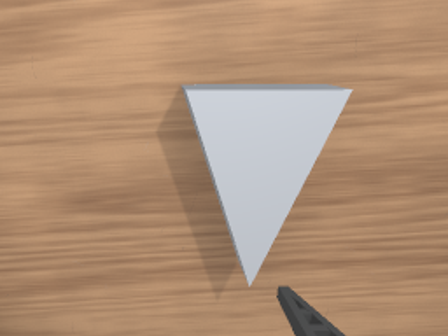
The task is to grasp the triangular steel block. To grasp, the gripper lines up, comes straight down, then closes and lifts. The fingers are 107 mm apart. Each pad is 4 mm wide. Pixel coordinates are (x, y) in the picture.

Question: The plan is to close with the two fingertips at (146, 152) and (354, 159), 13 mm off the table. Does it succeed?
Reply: Yes.
